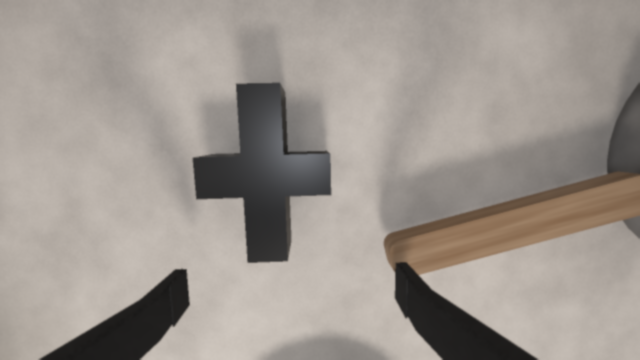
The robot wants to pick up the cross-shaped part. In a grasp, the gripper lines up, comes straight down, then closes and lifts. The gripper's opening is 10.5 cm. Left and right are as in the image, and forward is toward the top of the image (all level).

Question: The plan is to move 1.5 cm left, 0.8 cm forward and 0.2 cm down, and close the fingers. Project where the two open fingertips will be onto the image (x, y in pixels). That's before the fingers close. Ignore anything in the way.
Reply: (158, 270) and (365, 263)

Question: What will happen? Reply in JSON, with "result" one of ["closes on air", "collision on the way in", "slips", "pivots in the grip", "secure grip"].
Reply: {"result": "closes on air"}
